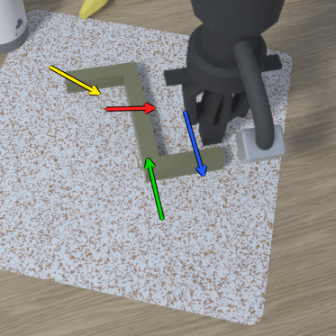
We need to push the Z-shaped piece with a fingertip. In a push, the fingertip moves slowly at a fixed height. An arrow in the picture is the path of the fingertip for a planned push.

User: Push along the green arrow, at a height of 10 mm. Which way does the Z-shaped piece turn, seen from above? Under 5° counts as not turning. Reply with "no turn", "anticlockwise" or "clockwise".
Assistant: no turn
